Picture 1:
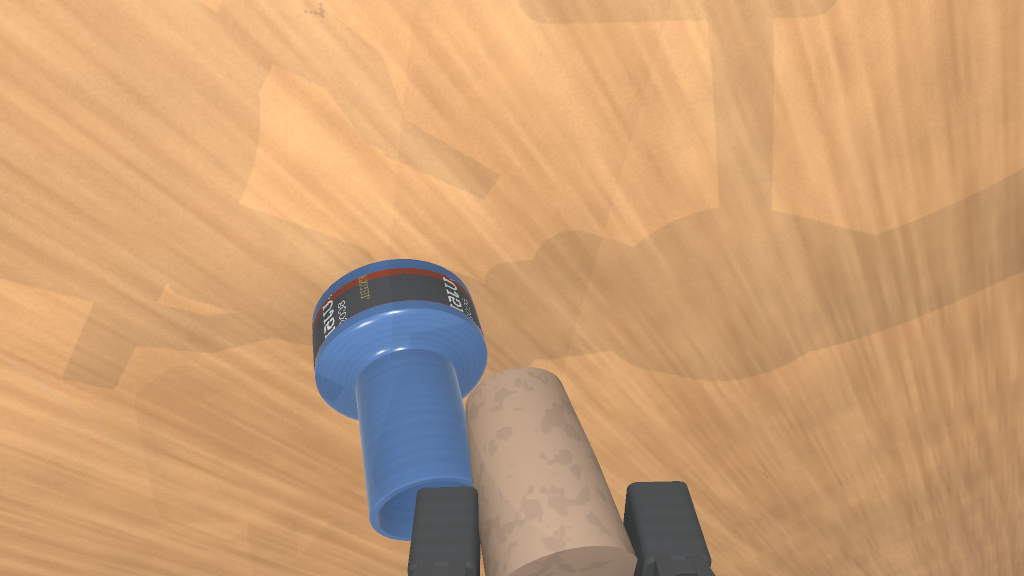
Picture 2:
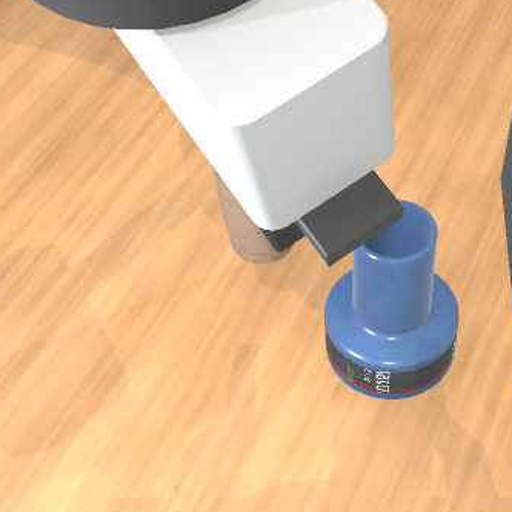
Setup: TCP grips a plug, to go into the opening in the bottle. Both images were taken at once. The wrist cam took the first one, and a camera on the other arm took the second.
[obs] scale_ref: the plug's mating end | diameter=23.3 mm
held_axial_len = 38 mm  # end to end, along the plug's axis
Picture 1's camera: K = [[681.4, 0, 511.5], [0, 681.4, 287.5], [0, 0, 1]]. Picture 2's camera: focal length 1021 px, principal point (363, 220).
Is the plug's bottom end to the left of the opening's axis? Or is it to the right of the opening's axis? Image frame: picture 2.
Left

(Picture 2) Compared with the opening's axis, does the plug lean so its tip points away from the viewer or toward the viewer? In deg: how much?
Away, 2.6 degrees

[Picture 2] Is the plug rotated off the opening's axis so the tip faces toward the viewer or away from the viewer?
Away

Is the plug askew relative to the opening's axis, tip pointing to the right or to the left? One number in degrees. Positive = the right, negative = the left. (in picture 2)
-0.1

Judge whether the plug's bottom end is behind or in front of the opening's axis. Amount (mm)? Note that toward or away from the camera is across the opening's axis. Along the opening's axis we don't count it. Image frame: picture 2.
In front, 4 mm

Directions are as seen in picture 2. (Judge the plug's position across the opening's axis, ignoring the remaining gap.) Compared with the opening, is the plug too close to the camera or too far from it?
Too close

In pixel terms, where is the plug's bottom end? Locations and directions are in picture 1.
(515, 401)

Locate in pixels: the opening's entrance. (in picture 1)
(429, 510)

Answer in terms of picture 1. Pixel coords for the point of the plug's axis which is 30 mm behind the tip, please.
(552, 539)

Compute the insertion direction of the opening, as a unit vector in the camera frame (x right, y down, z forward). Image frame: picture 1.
[-0.25, -0.67, 0.70]

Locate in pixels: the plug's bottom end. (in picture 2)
(262, 238)

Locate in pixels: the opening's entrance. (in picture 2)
(395, 229)

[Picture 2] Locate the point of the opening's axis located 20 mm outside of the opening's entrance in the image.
(396, 186)

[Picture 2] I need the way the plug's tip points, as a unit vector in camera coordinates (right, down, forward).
[-0.01, 0.63, 0.77]

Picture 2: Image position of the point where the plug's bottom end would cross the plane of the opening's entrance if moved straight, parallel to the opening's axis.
(263, 242)

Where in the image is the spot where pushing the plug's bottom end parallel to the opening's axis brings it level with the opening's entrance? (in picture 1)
(512, 394)

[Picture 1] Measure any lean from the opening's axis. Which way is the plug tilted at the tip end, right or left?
Right

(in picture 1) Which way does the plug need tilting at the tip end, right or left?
Left
